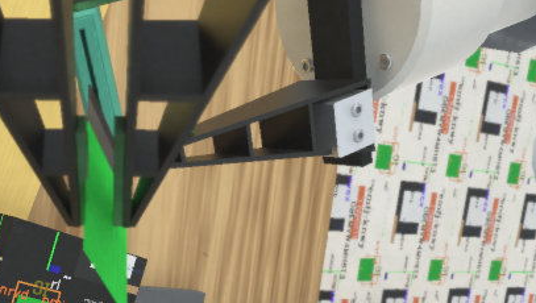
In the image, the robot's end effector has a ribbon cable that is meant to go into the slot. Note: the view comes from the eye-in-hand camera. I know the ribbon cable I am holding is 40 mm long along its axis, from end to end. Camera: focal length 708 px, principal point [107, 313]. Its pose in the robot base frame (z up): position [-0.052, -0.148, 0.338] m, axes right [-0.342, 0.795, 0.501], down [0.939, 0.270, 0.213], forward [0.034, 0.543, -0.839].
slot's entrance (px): [95, 92]
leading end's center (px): [109, 130]
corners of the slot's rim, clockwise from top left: [79, 31], [83, 29], [110, 150], [106, 151]
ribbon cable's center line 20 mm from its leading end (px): [108, 203]
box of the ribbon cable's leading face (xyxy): [89, 86, 126, 167]
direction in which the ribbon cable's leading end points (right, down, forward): [0.01, -0.89, 0.46]
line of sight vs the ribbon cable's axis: 48°
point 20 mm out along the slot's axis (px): [92, 105]
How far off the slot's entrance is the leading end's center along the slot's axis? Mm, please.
Unclear from nearly end-on: about 3 to 22 mm. A side view would settle it.
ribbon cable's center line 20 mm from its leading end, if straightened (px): [107, 149]
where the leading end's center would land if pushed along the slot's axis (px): [110, 116]
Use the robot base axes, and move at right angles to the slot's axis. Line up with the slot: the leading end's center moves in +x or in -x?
-x
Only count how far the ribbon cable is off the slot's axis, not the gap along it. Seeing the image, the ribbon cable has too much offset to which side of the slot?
The right
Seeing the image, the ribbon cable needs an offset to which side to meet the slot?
The left
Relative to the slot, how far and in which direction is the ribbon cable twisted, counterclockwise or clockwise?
It's twisted 3° counterclockwise.
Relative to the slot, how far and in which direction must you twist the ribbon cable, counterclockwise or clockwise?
Twist it 3° clockwise.
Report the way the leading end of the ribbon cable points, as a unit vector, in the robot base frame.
[-0.82, 0.02, -0.57]
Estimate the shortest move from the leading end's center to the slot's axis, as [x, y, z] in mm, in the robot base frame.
[-3.5, -5.5, -1.0]
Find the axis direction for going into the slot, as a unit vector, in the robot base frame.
[-0.37, 0.39, -0.84]
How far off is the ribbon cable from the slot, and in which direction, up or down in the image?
6 mm down
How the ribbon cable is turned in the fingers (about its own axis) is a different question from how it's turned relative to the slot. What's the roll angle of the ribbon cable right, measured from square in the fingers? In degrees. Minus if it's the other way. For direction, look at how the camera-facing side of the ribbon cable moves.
-17
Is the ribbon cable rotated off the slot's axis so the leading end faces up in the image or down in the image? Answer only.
up
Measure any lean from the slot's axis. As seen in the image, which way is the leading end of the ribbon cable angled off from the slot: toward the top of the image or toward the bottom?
top
